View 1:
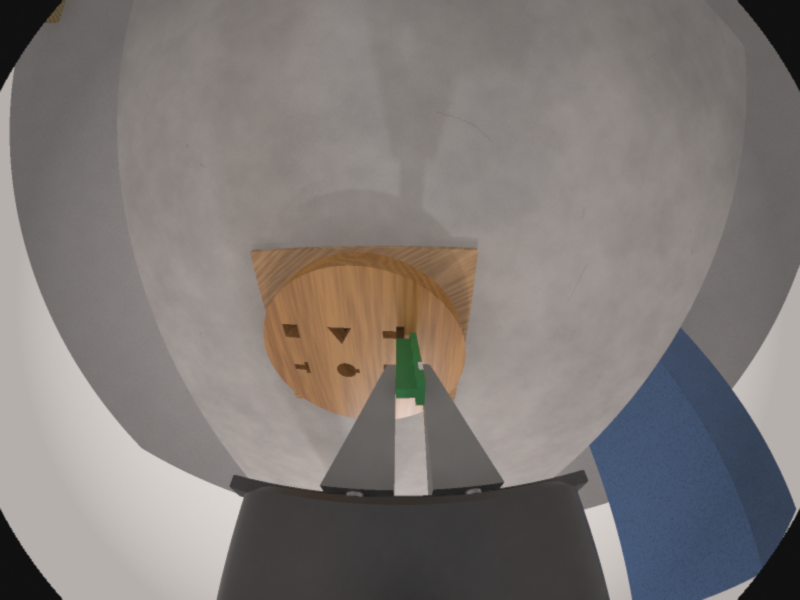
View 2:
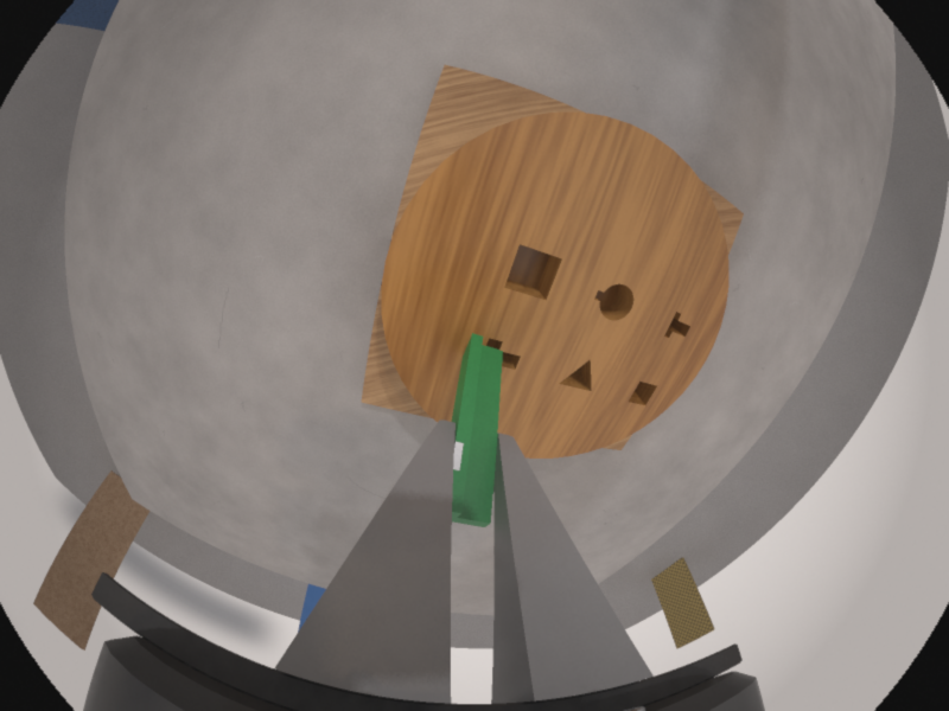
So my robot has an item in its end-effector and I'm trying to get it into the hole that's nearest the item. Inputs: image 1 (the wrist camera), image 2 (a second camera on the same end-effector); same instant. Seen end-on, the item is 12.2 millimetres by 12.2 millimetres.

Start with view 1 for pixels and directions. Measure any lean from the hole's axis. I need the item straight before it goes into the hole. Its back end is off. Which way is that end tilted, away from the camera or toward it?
Toward the camera.
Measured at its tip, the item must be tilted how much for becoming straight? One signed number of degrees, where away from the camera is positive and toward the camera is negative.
-19°
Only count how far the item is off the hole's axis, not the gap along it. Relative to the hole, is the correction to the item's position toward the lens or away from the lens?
Toward the lens
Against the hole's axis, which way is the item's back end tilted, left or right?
Right
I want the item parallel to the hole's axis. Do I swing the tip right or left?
Right
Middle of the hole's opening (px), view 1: (393, 335)
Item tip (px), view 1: (405, 341)
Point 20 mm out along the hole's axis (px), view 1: (391, 357)
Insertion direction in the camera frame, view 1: [0.05, -0.52, 0.85]
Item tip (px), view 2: (483, 350)
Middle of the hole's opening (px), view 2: (500, 358)
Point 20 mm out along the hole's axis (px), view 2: (508, 390)
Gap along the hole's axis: 3 mm
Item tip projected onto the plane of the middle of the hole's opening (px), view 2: (483, 346)
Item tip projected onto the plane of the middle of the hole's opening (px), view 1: (406, 339)
